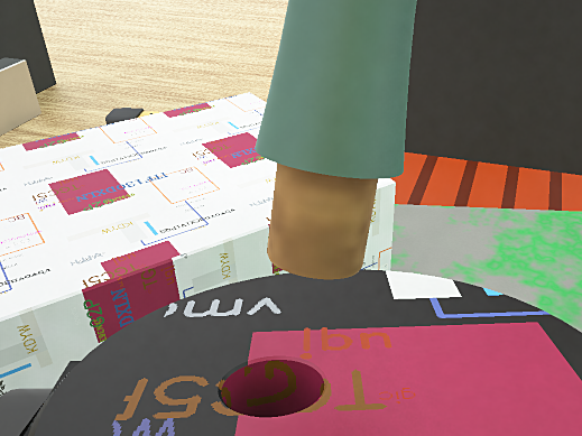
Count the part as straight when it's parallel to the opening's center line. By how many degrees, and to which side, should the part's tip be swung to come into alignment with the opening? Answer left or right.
10 degrees, right
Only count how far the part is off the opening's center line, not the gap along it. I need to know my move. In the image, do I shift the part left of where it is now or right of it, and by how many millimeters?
Left of it, 4 mm
